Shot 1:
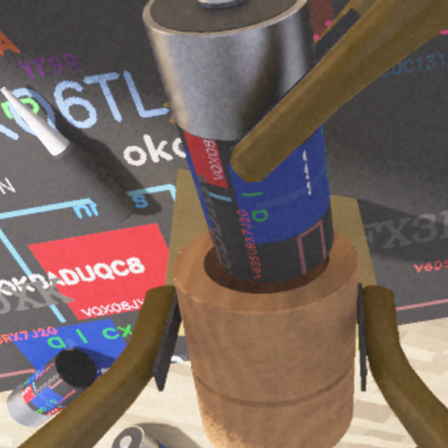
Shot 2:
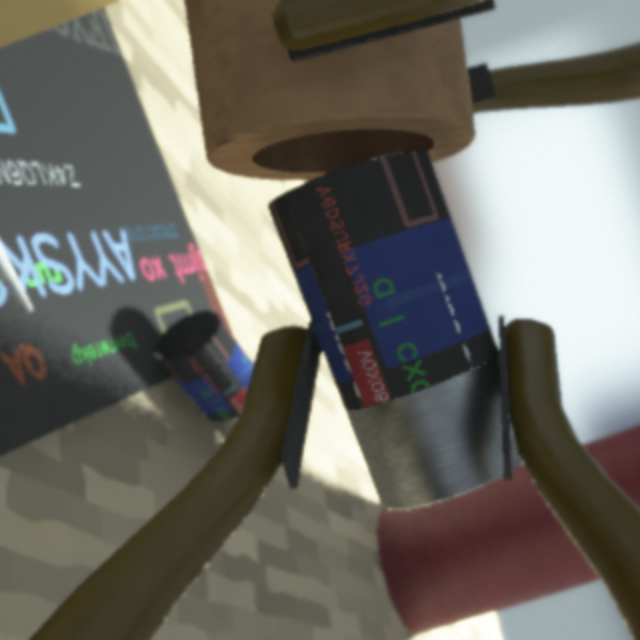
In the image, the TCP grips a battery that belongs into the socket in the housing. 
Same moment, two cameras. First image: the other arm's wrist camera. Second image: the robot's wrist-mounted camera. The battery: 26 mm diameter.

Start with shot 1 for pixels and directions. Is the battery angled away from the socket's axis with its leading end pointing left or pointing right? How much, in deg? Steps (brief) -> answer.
Leading end at (275, 241)
30 mm back along its center line: (249, 116)
If it were straight, that would be at (266, 102)
The difference has a component of 17.5 px left
At about 5.45 px/mm, that's 17.5 / 5.45 = 3.2 mm
Its back end leans asin(3.2 / 30) = 6° that way, so its leading end points right
Answer: right, 6°
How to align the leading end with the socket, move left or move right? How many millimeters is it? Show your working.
Leading end at (275, 241), socket at (266, 258)
Gap along the axis ≈ 4.4 mm
Pushed straight in, it lands at (276, 259)
Its miss has a component of 9.5 px right
Scale that way ≈ 4.47 px/mm
Offset = 9.5 / 4.47 = 2.1 mm
Answer: left, 2.1 mm
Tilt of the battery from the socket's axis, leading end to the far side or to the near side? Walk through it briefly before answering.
If it were straight, the battery would be seen about 61° from end-on
It's seen about 49° from end-on
Its back end leans 61 - 49 = 12° to the near side, so its leading end points to the far side
Answer: far side
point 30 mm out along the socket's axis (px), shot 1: (256, 124)
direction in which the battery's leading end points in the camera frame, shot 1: [0.08, 0.65, 0.75]
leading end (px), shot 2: (348, 178)
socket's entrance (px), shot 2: (345, 153)
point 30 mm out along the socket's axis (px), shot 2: (370, 343)
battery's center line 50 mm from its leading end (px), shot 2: (458, 476)
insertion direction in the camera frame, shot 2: [-0.13, -0.99, -0.03]
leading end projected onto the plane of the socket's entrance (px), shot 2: (344, 149)
